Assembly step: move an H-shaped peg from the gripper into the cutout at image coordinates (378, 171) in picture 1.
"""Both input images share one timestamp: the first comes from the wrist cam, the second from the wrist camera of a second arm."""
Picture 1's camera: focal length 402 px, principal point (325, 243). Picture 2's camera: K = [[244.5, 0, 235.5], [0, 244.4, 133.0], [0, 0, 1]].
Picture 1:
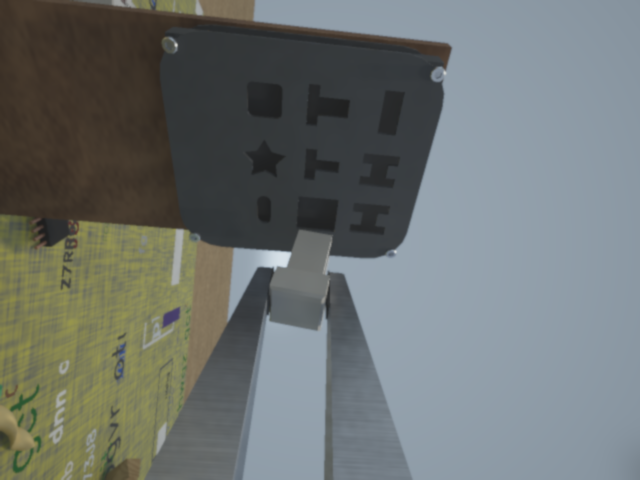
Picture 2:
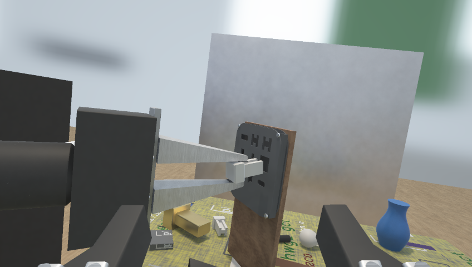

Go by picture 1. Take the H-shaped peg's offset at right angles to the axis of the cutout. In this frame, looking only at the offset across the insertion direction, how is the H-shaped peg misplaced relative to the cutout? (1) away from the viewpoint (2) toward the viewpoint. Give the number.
1
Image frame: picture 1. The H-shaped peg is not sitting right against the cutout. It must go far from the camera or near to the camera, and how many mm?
Near to the camera, by 28.1 mm.
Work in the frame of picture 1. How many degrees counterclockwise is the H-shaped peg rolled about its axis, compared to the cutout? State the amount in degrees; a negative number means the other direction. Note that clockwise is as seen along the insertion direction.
0.0
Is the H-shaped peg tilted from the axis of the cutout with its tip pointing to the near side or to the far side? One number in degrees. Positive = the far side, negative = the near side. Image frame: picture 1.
-0.5
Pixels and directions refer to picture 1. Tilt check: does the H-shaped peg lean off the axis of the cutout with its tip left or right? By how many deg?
right, 8.9°
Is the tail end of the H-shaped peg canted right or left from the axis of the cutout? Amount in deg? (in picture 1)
left, 8.9°
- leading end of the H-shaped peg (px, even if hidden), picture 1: (314, 244)
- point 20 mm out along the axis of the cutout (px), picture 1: (383, 195)
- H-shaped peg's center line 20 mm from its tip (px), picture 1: (305, 274)
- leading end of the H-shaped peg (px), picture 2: (259, 165)
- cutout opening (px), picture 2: (254, 140)
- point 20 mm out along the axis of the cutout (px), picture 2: (241, 139)
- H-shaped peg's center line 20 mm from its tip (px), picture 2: (245, 168)
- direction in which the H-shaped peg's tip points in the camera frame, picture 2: [0.84, -0.09, 0.53]
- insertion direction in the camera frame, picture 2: [0.85, 0.06, 0.52]
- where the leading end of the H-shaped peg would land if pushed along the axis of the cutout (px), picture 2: (267, 165)
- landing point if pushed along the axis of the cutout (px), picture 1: (315, 228)
